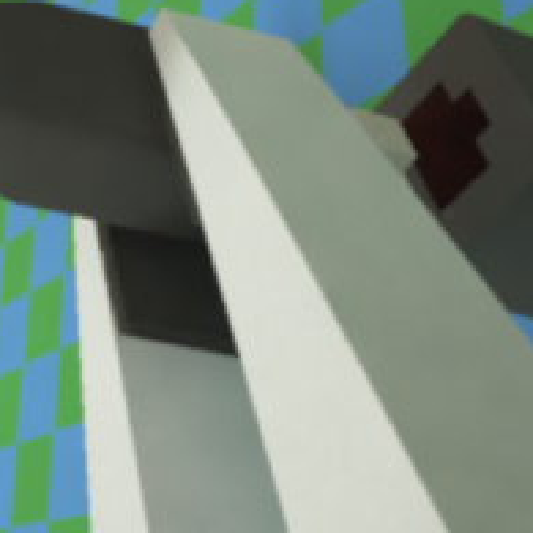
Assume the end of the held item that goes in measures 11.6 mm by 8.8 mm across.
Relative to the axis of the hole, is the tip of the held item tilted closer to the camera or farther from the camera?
Closer

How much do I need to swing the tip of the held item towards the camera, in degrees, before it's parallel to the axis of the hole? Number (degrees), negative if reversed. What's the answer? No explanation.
-3

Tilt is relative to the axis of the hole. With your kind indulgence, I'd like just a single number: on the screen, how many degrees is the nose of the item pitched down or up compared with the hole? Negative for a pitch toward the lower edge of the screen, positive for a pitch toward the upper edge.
+5°

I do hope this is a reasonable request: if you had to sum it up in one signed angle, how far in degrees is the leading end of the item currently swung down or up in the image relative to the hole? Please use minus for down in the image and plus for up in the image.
+5°

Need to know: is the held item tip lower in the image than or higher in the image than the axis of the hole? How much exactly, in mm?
Lower, 4.9 mm

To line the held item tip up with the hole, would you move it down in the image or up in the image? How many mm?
Up, 4.9 mm

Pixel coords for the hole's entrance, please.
(440, 145)

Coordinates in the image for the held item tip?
(376, 178)

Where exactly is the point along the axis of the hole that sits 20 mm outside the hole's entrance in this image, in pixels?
(261, 85)

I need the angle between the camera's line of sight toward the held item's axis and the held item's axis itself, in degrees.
55°

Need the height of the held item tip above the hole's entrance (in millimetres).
5.5 mm

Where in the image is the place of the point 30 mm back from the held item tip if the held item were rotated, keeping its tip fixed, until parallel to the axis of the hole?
(94, 88)

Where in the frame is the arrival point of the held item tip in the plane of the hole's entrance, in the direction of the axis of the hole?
(423, 194)
